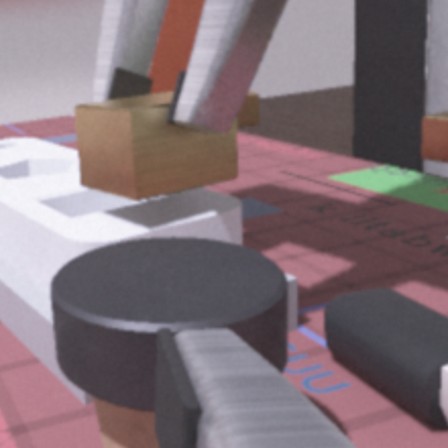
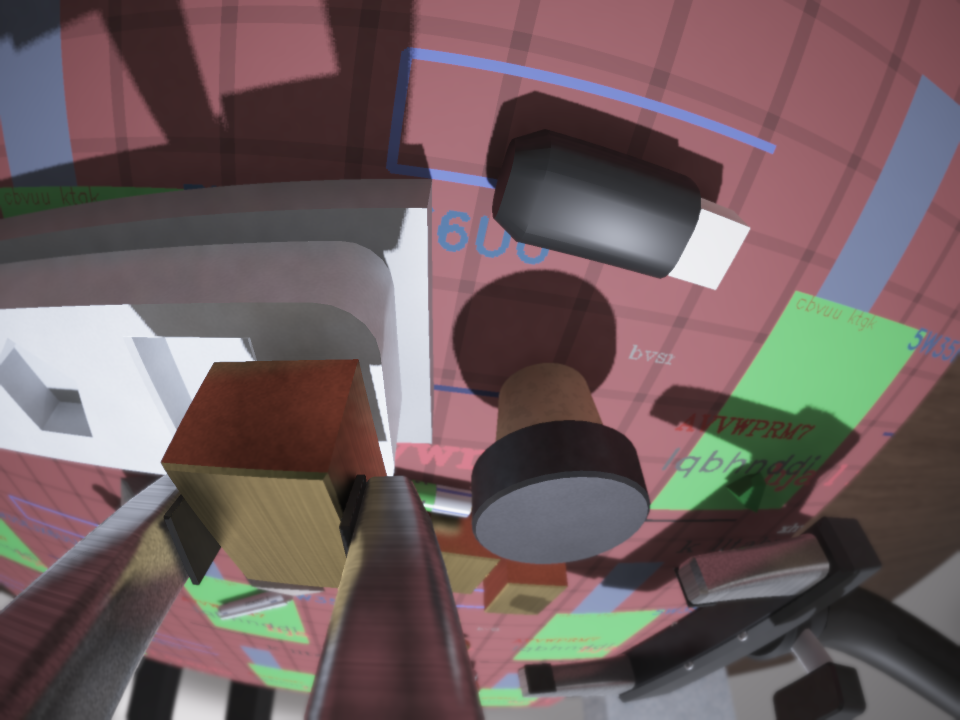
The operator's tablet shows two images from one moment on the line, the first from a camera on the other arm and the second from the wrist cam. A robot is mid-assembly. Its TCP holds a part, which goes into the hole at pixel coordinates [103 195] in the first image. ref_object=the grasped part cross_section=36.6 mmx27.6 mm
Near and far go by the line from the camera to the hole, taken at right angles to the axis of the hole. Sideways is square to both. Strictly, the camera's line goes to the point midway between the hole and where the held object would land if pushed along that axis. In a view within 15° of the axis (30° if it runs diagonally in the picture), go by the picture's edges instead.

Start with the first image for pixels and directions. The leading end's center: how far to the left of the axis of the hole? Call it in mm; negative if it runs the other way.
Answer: -17

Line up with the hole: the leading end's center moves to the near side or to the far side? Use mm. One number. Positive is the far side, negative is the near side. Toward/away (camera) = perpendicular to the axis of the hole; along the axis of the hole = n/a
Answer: +21

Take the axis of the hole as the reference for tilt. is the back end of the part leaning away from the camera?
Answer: yes

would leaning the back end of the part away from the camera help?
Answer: no

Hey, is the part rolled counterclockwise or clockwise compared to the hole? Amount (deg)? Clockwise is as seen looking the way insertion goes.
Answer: 4° counterclockwise

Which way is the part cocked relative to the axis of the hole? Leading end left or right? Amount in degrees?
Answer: 1° left

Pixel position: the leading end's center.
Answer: (157, 183)

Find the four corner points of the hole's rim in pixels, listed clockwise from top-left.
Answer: (33, 197), (129, 177), (177, 192), (73, 216)

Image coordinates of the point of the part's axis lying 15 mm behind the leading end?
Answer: (155, 133)

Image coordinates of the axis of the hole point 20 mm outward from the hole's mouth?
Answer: (99, 135)

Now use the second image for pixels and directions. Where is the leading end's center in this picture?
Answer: (309, 430)

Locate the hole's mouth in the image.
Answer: (210, 407)

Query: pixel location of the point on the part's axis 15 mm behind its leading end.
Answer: (289, 492)

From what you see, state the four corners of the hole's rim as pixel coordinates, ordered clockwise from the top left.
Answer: (128, 341), (245, 342), (287, 463), (186, 455)

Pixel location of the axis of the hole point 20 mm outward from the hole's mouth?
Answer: (179, 479)

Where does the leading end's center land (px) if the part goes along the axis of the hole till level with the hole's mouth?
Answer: (317, 400)

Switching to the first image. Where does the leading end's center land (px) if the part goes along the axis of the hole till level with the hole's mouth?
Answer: (159, 210)
